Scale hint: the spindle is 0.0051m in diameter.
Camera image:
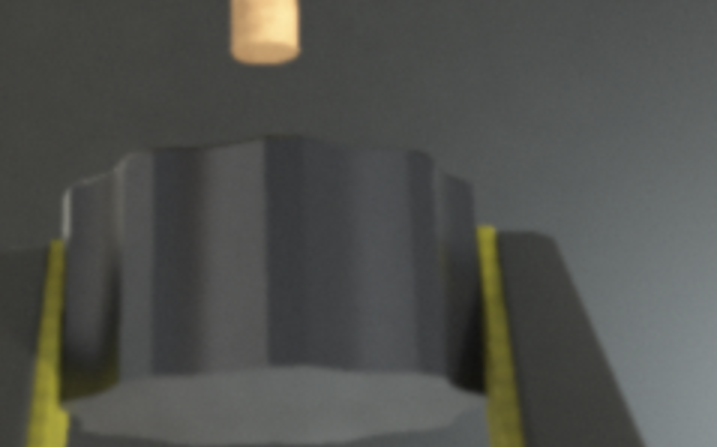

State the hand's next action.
It's lined up and straight, so slide it straight on.
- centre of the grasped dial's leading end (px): [269, 197]
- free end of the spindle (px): [265, 52]
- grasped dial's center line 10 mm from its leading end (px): [272, 331]
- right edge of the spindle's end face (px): [297, 51]
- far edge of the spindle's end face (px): [265, 63]
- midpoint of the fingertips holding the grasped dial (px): [273, 268]
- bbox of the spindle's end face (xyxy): [233, 41, 297, 63]
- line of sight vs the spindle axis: 69.8 deg
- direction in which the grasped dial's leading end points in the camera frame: [-0.03, -0.88, 0.47]
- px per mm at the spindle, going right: 12.6
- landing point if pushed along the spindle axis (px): [265, 52]
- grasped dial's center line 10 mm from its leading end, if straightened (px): [272, 331]
